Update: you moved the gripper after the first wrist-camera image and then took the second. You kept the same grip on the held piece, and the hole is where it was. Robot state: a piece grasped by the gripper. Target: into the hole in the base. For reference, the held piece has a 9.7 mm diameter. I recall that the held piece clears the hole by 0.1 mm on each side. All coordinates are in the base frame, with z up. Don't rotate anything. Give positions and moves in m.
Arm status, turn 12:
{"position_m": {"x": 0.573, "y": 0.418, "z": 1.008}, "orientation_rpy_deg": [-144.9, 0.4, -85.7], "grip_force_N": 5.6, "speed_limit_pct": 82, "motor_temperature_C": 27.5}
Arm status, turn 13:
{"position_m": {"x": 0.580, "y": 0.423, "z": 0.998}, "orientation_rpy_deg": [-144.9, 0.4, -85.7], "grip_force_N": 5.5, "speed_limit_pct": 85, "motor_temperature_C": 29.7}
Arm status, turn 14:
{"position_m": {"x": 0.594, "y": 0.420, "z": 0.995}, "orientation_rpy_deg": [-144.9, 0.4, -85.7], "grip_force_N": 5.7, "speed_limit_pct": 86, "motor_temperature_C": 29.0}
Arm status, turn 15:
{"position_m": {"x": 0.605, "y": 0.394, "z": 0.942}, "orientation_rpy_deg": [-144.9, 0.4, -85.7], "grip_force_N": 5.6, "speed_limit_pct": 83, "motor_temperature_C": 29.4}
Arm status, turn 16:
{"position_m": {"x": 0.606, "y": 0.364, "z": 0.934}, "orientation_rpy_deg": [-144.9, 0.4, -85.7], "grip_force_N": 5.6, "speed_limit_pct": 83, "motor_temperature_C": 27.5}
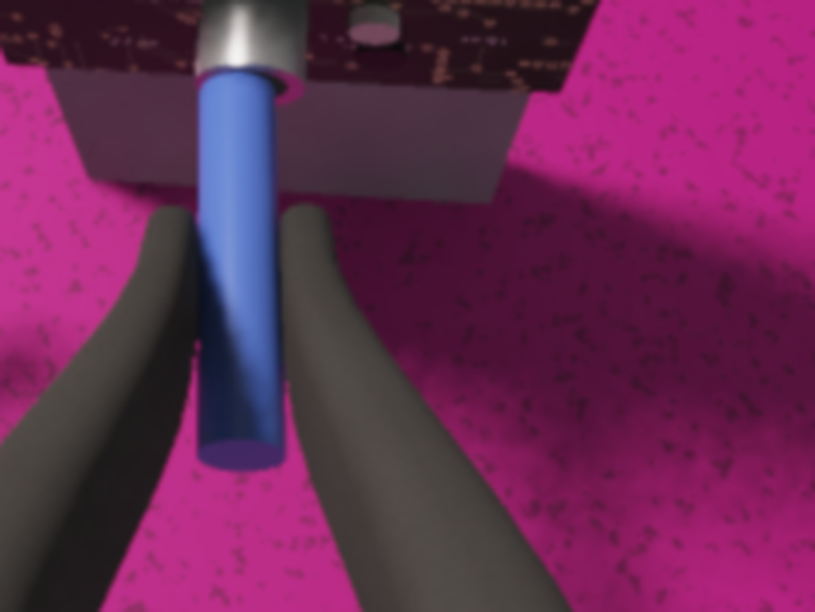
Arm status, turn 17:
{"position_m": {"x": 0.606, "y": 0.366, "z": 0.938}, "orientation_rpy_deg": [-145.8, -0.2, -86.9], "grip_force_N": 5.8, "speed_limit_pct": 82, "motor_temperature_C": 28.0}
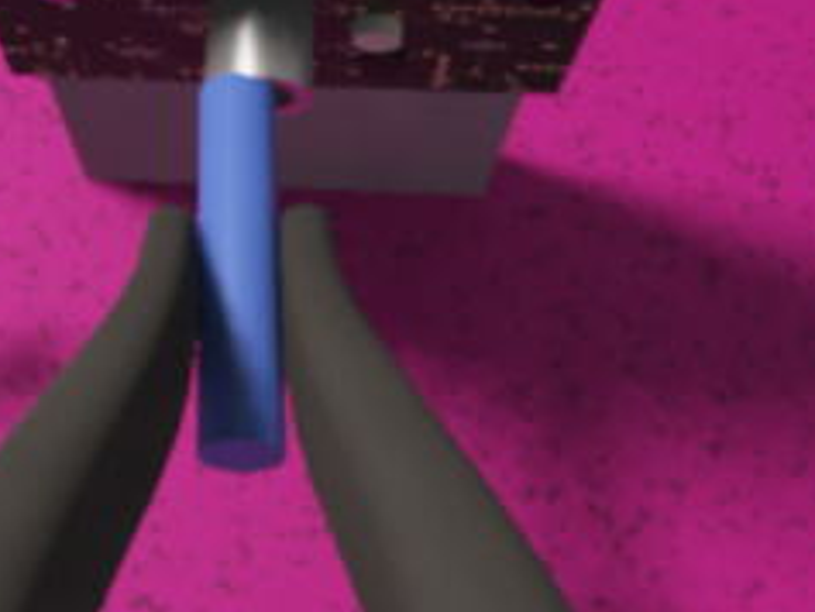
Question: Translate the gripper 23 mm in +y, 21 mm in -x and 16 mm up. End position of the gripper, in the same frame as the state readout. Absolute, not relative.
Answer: {"x": 0.585, "y": 0.389, "z": 0.954}
